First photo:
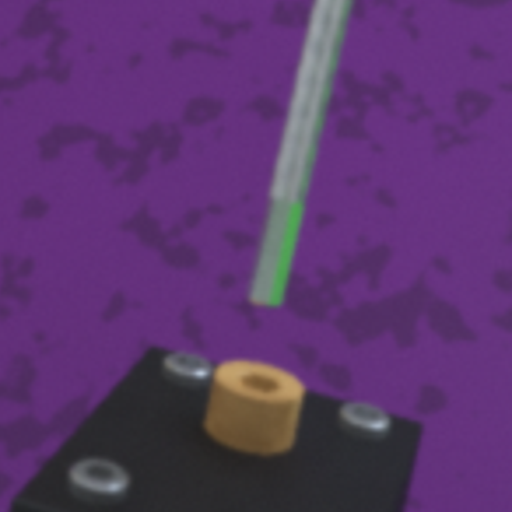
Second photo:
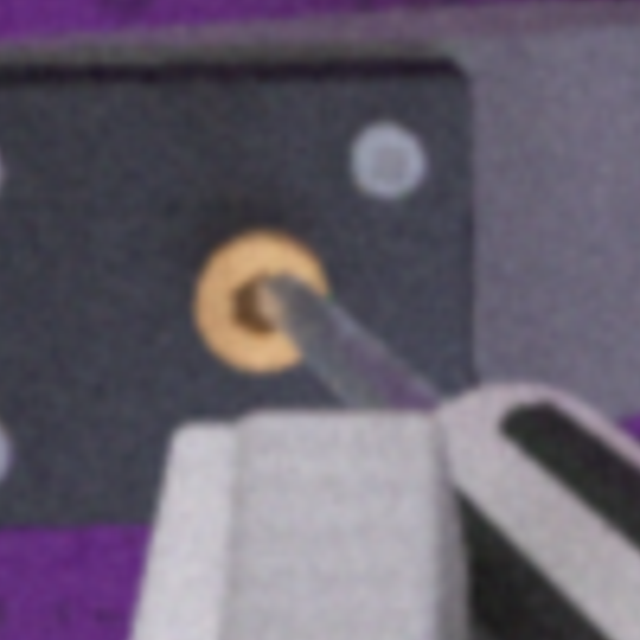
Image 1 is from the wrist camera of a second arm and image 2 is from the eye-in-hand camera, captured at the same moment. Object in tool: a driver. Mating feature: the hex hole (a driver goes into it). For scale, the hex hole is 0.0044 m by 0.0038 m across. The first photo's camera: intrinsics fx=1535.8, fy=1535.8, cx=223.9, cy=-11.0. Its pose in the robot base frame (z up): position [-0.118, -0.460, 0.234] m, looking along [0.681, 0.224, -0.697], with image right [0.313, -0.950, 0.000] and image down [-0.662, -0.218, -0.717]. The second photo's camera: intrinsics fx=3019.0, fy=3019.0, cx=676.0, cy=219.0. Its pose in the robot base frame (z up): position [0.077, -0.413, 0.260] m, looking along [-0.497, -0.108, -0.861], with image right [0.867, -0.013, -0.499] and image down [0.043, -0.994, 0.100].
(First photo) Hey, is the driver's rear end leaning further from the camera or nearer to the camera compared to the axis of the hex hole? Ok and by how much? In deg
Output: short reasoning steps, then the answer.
If it were straight, the driver would be seen about 70° from end-on
It's seen about 79° from end-on
Its rear end leans 79 - 70 = 9° further from the camera, so its tip points nearer to the camera
=> further, 9°
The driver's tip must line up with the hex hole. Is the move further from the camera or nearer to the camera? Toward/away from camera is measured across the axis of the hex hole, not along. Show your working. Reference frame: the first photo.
Tip at [262, 301], hex hole at [259, 381]
Gap along the axis ≈ 7.1 mm
Pushed straight in, it lands at [248, 371]
Its miss has a component of 7.0 px further from the camera
Scale that way ≈ 4.16 px/mm
Offset = 7.0 / 4.16 = 1.7 mm
=> nearer
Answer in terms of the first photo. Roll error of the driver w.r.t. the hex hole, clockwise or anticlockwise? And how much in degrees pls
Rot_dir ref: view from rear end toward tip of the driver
Can't tell exactly from this view: probably between 25° clockwise and 2° anticlockwise. I'd look again from closer, or from another side.
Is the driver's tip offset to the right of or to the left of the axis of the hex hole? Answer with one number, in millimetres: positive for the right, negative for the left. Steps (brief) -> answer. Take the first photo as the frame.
Tip at [262, 301], hex hole at [259, 381]
Gap along the axis ≈ 7.1 mm
Pushed straight in, it lands at [248, 371]
Its miss has a component of 12.7 px to the left
Scale that way ≈ 10.59 px/mm
Offset = 12.7 / 10.59 = 1.2 mm
=> -1.2
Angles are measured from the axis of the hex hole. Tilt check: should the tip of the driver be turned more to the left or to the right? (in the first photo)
right
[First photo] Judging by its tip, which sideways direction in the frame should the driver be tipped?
Right
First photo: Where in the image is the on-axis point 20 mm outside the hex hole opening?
[300, 178]
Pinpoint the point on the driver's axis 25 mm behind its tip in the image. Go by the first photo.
[323, 44]
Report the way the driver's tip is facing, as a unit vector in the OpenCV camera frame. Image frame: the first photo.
[-0.23, 0.97, 0.01]
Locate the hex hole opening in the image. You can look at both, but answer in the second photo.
[262, 305]
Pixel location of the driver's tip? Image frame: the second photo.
[283, 296]
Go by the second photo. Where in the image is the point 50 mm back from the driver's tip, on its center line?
[434, 440]
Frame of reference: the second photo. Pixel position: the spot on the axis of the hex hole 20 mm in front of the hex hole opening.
[256, 351]
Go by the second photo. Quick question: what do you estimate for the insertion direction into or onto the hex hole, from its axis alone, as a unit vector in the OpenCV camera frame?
[-0.12, -0.11, 0.99]
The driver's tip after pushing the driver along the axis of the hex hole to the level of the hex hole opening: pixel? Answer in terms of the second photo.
[285, 282]
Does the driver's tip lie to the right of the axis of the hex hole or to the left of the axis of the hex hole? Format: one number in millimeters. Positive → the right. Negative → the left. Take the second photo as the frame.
1.5
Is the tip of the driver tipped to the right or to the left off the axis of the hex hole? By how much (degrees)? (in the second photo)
left, 9°
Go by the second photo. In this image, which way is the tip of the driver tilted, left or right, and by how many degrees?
Left, 9 degrees
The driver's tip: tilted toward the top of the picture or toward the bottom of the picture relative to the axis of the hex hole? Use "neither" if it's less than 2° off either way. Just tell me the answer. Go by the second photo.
neither
